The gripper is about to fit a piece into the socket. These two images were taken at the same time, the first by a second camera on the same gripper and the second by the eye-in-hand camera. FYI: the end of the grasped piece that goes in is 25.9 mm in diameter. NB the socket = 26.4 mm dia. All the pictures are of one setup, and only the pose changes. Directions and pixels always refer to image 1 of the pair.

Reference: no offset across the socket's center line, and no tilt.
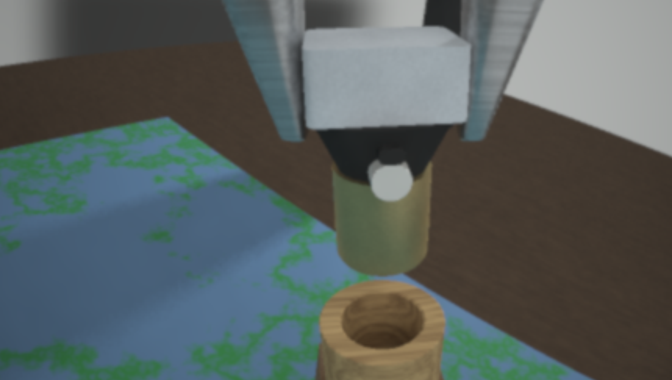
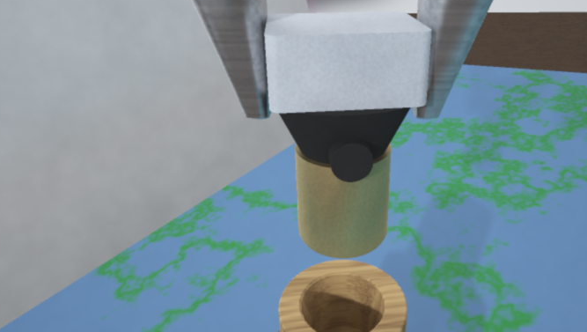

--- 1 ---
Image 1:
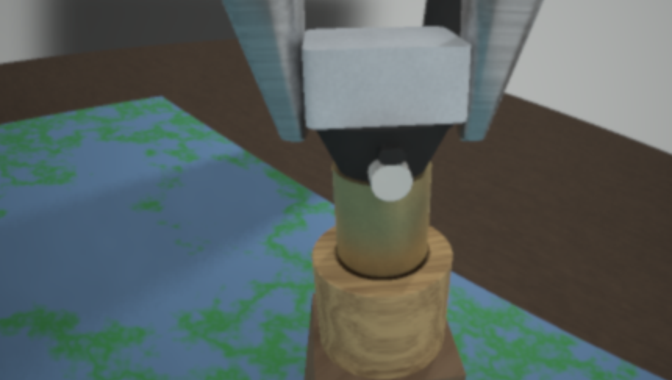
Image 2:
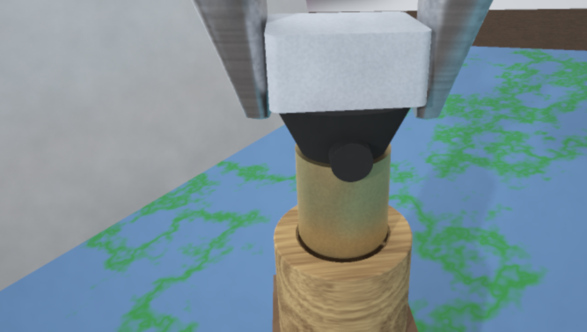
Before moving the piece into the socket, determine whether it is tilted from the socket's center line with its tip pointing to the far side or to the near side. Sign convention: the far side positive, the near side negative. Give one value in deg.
0

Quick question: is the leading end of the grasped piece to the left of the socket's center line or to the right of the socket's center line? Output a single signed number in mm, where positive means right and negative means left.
0.0

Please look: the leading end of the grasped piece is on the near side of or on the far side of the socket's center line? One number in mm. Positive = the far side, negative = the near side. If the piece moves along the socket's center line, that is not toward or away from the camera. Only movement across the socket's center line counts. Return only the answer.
0.1
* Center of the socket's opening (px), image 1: (382, 250)
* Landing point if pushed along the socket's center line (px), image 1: (382, 250)
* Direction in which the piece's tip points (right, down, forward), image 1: [0.00, 0.93, 0.37]

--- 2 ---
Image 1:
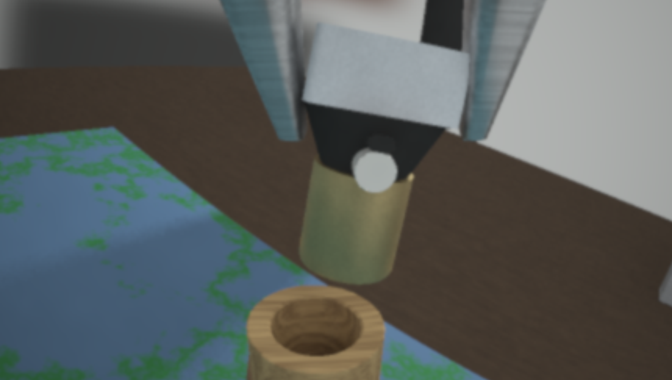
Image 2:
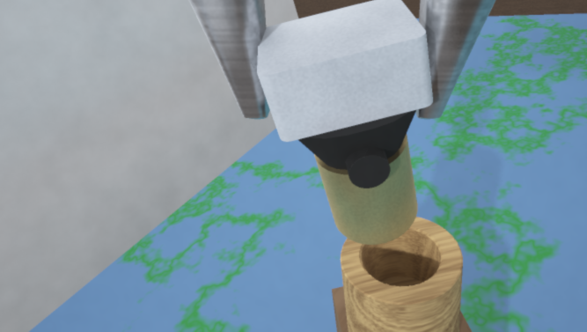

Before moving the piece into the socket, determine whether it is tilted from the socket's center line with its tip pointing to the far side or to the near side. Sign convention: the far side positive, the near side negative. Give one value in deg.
-7

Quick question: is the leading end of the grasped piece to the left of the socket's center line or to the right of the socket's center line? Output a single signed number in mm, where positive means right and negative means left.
7.8

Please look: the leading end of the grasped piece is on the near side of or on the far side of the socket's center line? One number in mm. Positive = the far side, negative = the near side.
2.7
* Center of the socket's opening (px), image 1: (315, 323)
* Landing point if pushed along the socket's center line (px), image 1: (342, 319)
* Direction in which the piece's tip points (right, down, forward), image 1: [-0.20, 0.96, 0.17]

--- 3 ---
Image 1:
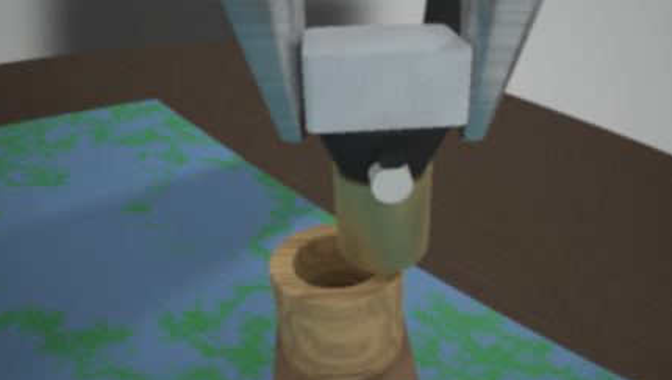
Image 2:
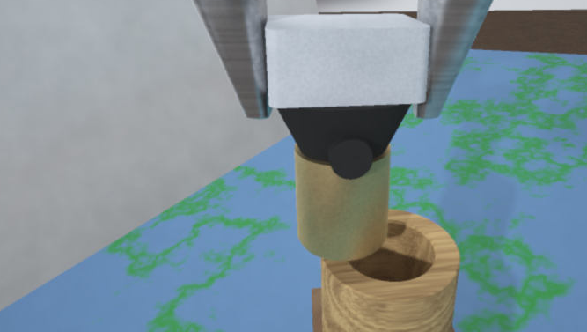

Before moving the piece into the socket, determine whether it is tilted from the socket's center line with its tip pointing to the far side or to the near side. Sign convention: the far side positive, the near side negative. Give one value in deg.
3

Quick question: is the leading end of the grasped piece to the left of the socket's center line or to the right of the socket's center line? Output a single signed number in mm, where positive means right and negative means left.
13.8
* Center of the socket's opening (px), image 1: (336, 258)
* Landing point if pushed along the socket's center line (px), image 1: (382, 258)
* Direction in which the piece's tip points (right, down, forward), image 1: [0.00, 0.90, 0.43]

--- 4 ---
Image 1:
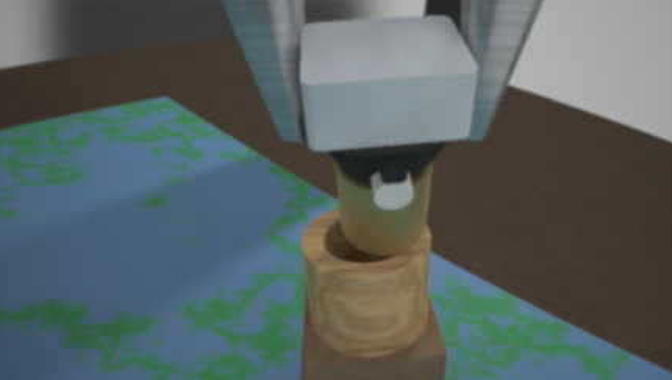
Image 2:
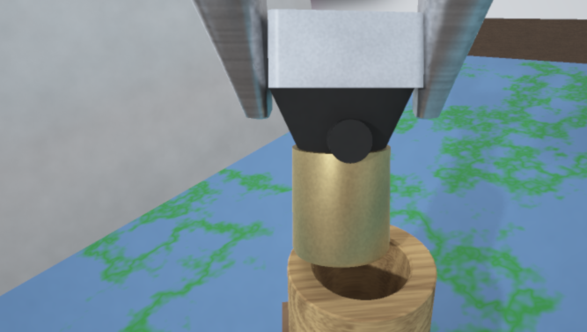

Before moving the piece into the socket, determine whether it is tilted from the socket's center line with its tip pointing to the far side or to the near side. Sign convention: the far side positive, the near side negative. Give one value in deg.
17

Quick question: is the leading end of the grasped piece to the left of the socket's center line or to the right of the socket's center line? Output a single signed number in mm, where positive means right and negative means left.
5.8
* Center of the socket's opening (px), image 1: (365, 235)
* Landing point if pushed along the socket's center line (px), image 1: (384, 235)
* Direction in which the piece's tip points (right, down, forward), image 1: [0.00, 0.77, 0.64]
